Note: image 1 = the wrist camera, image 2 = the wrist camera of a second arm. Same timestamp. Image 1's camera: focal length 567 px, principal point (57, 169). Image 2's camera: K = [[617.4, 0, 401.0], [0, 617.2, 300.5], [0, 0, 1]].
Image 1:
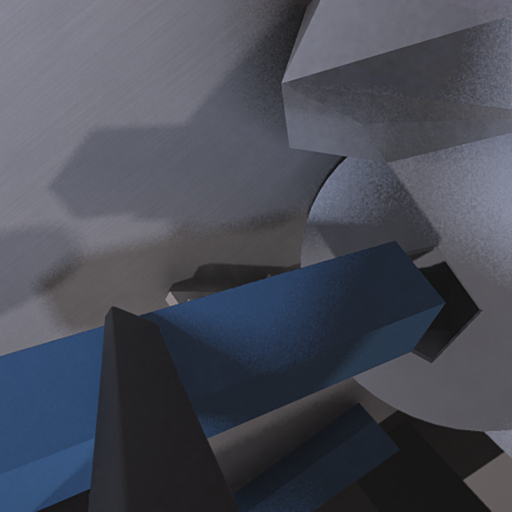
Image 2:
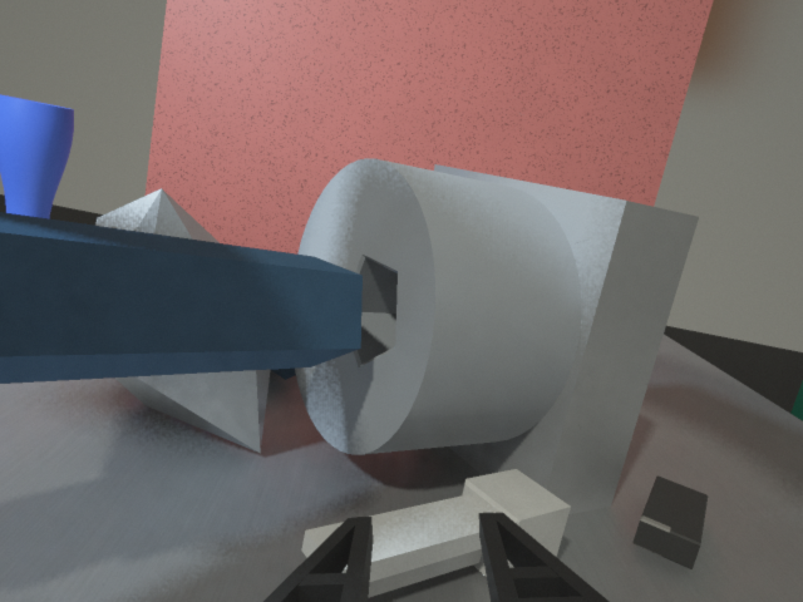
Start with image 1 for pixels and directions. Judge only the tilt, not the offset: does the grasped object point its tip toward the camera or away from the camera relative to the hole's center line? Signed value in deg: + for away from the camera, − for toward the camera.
-7
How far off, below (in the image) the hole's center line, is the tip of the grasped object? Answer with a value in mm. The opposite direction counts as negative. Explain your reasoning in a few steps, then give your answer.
Tip at (386, 293), hole at (414, 300)
Gap along the axis ≈ 14.9 mm
Pushed straight in, it lands at (411, 296)
Its miss has a component of 3.6 px up in the image
Scale that way ≈ 3.13 px/mm
Offset = 3.6 / 3.13 = 1.2 mm
Answer: -1.2
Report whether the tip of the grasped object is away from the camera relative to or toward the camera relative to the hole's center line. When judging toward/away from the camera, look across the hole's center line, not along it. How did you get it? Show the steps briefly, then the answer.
Image 1: tip at (386, 293), hole at (414, 300)
Image 2: tip at (325, 311), hole at (369, 310)
Let g be the gap along the axis, d the offset away from image 1's camera, and s the offset downward in image 1
s ≈ -1.1 mm
In image 1 it looks 7.4 mm out along the axis: 0.45 g + 0.89 d + 0.01 s = 7.4
In image 2 it looks 13.3 mm out along the axis: 0.86 g - 0.18 d - 0.47 s = 13.3
Solving: g = 15.0 mm, d = 0.7 mm
Answer: away
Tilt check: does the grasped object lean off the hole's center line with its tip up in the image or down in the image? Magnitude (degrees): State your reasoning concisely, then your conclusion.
Tip at (386, 293)
50 mm back along its center line: (267, 335)
If it were straight, that would be at (282, 280)
The difference has a component of 56.9 px down in the image
At about 3.75 px/mm, that's 56.9 / 3.75 = 15.2 mm
Its back end leans asin(15.2 / 50) = 18° that way, so its tip points up in the image
Answer: up, 18°
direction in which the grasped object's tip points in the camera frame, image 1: [0.90, -0.14, 0.42]
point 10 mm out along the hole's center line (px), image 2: (341, 308)
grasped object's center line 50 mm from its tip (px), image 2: (177, 305)
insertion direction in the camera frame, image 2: [0.84, 0.05, 0.55]
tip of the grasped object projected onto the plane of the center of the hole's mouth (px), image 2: (368, 313)
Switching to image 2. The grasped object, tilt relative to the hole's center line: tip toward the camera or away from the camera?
away
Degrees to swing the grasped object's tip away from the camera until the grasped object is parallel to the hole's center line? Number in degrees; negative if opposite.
-19
